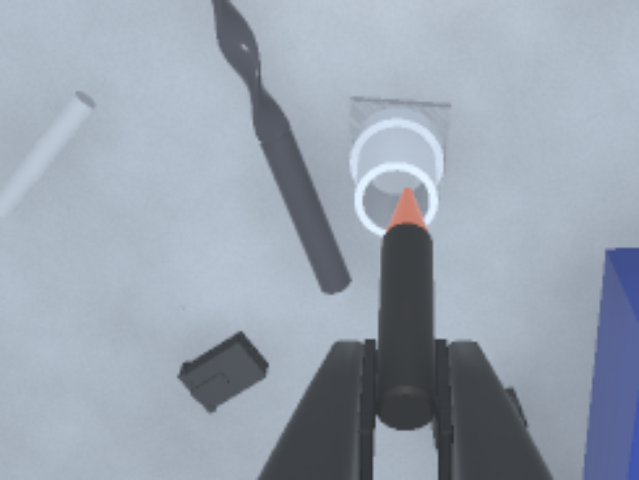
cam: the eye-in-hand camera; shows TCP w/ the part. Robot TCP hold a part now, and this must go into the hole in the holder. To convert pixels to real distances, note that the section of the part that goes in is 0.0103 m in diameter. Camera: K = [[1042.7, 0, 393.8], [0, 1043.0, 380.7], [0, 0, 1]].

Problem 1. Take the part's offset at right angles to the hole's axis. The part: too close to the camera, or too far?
Too close

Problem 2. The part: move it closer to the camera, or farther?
Farther

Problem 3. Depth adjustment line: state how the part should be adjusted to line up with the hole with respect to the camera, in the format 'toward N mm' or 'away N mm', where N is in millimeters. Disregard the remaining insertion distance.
away 3.9 mm

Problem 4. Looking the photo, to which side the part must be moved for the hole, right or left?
Left

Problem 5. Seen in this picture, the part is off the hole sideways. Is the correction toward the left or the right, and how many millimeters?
Toward the left, 2.6 mm

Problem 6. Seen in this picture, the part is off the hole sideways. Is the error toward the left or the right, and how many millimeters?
Toward the right, 2.6 mm

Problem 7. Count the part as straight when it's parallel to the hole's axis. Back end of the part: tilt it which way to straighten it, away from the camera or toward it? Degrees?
Toward the camera, 7°

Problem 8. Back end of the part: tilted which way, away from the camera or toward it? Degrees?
Away from the camera, 7°

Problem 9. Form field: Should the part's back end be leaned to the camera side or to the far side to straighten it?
The back end should be leaned 7° to the camera side.
